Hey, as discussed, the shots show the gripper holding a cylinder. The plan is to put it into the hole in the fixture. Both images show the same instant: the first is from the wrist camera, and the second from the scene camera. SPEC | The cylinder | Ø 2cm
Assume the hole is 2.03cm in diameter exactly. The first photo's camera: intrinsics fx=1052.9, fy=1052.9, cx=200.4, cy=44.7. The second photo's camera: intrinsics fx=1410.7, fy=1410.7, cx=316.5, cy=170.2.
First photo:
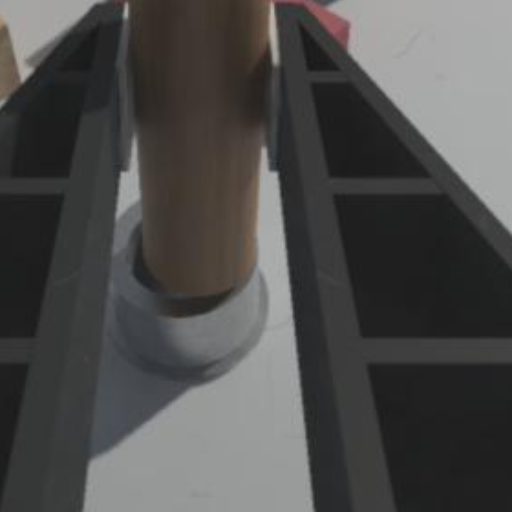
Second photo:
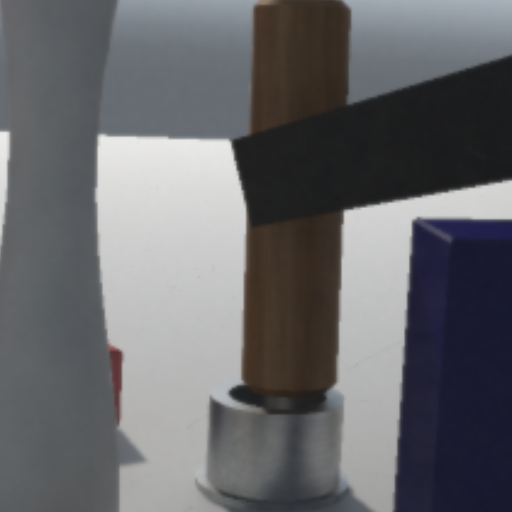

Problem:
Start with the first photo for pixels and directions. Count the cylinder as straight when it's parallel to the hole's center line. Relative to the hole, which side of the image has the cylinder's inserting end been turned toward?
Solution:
Left

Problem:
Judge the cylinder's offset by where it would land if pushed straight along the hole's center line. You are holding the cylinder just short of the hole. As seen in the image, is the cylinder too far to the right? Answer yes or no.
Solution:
Yes

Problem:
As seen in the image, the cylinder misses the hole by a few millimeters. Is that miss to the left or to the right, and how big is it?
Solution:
To the right, 3.1 mm

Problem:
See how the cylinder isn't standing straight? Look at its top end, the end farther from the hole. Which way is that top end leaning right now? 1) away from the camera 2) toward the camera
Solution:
1

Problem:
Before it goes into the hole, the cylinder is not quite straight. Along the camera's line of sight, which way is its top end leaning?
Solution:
Away from the camera

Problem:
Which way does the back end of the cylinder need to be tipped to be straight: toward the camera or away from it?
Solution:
The back end needs to be tipped toward the camera.

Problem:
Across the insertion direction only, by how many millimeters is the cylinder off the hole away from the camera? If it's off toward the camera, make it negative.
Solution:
-1.8 mm

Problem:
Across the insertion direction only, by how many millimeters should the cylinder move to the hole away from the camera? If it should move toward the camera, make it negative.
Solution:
+1.8 mm

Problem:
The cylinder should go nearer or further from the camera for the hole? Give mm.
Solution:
Further, 1.8 mm.
